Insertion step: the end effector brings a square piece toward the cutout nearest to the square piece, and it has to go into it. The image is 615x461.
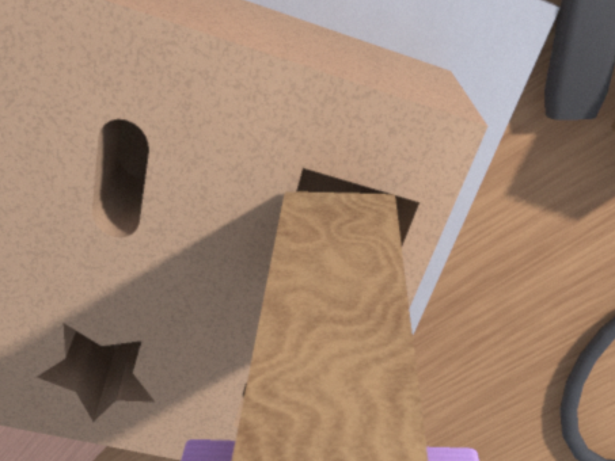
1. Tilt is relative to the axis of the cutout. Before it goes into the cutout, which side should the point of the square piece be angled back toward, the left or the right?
It should be angled back toward the left.

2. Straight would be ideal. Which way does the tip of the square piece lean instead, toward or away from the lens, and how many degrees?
Away from the lens, 2°

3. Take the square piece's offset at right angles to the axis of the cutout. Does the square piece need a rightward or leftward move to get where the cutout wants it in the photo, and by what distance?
Rightward, 1.3 mm

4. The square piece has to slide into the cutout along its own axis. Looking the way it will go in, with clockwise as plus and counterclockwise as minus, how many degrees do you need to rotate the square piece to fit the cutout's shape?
+16°

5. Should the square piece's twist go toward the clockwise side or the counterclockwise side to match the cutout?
clockwise
